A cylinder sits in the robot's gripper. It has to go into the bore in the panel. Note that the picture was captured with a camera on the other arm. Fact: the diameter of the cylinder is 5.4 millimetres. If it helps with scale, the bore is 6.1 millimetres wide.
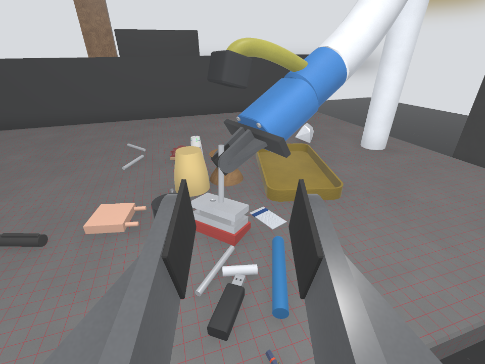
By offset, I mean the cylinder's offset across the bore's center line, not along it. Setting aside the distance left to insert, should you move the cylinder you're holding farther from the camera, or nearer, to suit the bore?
Farther
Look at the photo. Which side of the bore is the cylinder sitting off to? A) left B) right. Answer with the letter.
B
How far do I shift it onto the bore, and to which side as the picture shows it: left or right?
8 mm to the left
